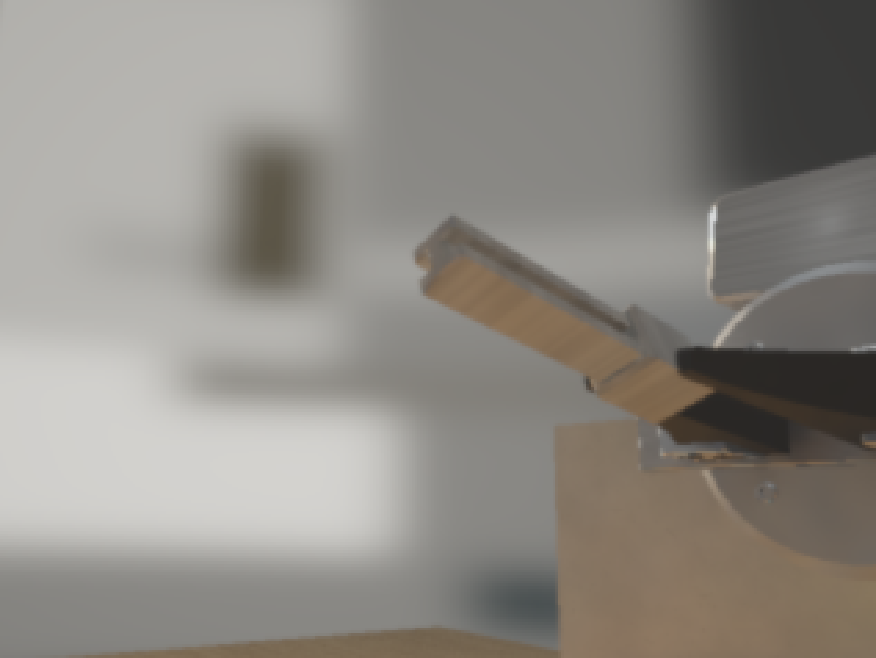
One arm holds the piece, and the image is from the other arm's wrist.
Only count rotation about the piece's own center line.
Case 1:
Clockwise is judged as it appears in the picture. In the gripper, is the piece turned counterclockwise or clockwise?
counterclockwise
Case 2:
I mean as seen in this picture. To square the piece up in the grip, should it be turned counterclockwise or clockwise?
clockwise
